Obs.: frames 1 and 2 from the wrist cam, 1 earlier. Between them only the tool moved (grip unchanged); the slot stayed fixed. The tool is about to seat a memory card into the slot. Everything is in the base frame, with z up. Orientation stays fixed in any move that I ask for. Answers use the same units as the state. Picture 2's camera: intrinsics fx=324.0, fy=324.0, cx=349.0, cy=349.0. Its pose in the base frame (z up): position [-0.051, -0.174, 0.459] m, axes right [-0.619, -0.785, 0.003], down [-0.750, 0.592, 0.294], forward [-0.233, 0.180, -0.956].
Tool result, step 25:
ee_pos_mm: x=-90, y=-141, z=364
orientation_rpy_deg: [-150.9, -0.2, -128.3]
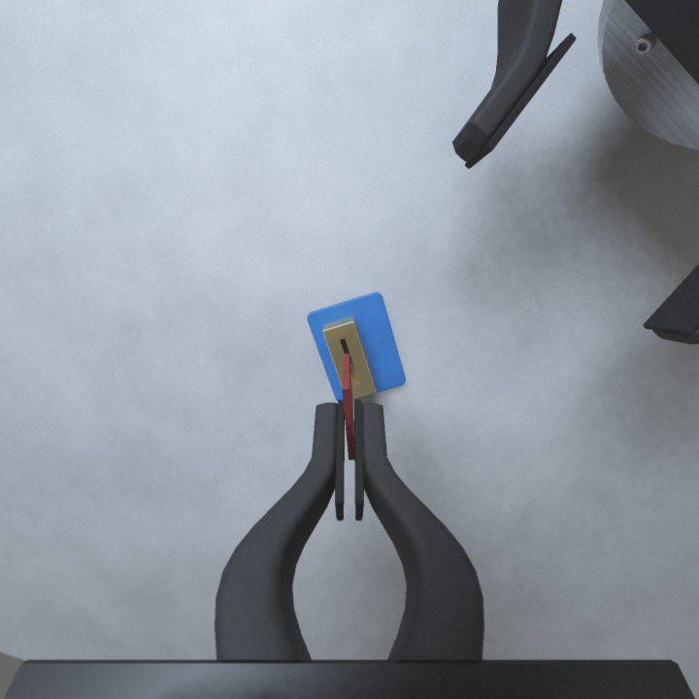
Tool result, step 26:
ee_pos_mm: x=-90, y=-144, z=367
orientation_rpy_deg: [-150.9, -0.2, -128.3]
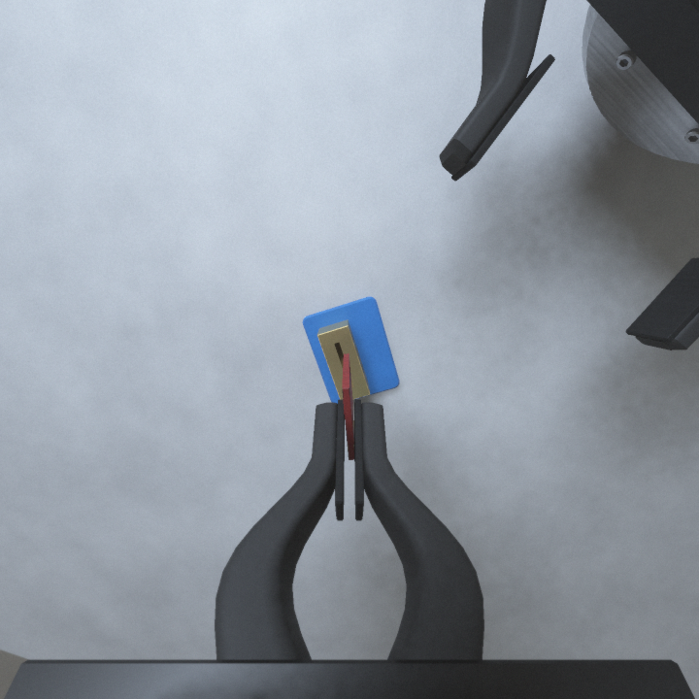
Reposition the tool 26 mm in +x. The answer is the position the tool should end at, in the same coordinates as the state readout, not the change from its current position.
x=-64, y=-144, z=367
